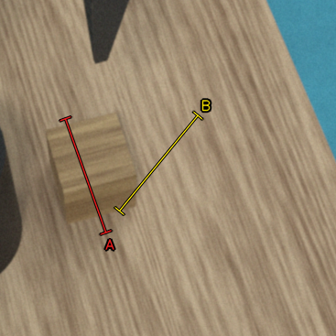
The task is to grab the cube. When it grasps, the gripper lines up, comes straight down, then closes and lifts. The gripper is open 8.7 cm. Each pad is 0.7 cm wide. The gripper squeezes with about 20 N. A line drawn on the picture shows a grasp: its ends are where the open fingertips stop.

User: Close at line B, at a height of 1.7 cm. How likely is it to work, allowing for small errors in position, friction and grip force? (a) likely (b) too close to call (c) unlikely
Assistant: c
